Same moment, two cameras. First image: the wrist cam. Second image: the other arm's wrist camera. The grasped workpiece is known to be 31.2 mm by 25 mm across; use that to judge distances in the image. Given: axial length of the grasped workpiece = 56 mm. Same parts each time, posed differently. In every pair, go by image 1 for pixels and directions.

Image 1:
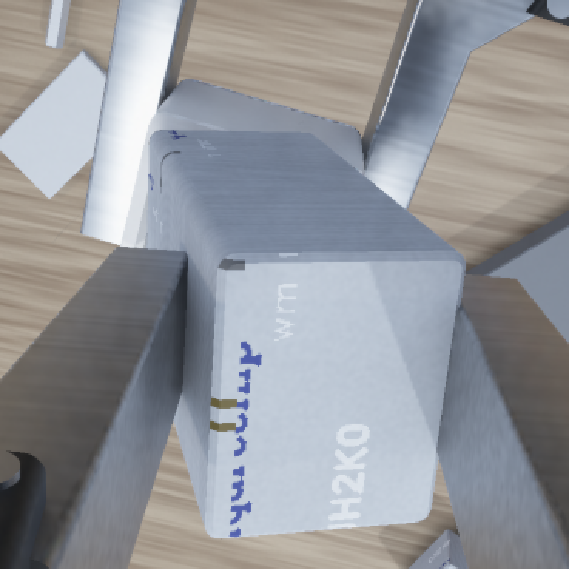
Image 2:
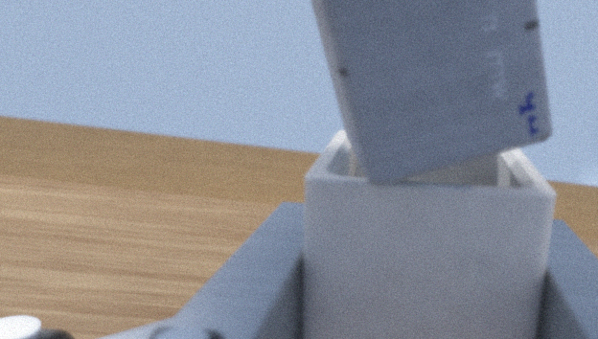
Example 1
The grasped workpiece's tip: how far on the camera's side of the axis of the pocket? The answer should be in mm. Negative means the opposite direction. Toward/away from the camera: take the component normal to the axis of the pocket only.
6.0
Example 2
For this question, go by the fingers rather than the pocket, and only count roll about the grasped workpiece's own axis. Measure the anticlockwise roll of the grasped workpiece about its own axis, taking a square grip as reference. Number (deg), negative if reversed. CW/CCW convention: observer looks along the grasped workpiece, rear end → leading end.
0
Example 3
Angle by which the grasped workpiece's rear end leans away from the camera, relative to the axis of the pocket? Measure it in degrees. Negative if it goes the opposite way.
-6
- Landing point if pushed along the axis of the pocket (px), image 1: (231, 223)

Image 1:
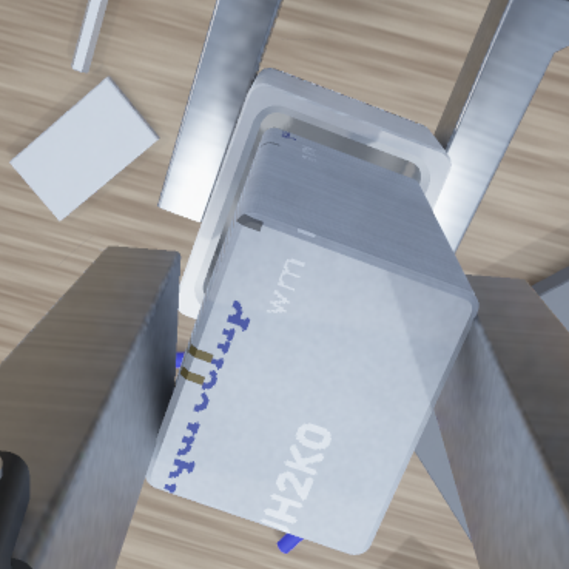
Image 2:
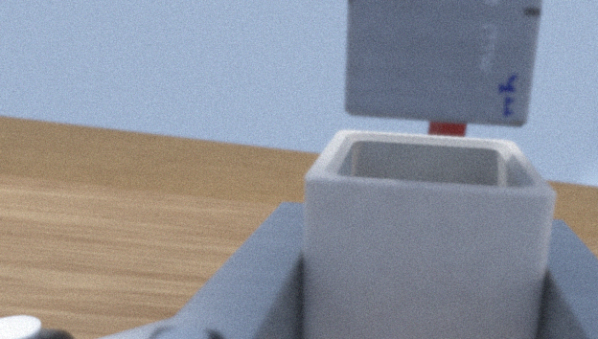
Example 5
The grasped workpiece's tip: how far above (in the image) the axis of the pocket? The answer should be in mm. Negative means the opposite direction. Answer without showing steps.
0.0
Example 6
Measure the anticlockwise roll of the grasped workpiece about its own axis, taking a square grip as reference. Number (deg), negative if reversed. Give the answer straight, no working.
-16
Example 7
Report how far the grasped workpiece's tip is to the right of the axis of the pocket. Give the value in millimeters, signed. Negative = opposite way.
-0.1
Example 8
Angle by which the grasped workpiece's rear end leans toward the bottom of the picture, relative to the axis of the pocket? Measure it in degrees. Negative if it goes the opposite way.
0
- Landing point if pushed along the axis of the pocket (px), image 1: (308, 235)
